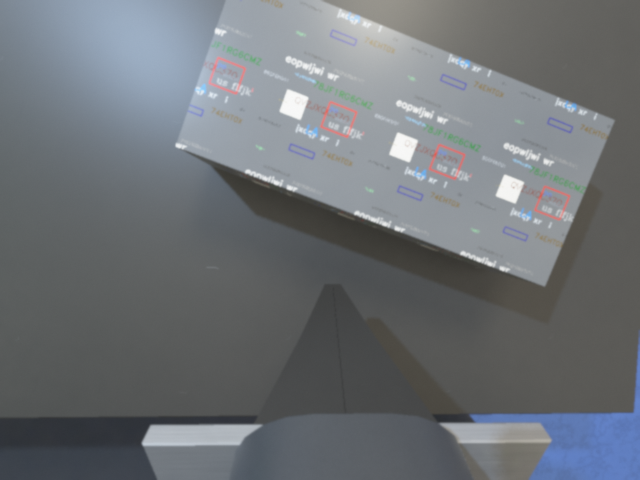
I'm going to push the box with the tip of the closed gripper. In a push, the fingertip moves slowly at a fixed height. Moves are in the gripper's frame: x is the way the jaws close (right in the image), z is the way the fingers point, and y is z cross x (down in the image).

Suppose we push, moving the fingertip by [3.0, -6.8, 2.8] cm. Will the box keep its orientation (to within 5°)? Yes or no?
Yes
